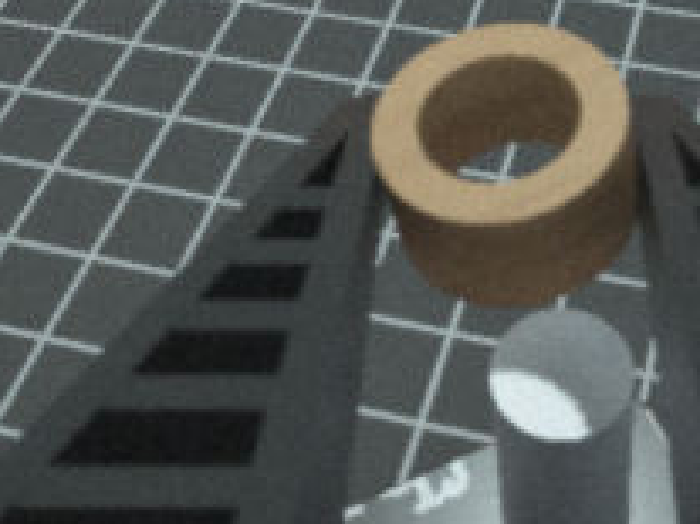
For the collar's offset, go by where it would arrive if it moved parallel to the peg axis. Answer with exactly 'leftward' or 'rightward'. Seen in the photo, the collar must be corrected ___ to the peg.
rightward

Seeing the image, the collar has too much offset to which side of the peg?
The left

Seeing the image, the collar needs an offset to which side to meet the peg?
The right

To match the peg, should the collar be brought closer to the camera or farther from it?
Closer

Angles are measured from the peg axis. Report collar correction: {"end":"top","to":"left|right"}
{"end":"top","to":"right"}
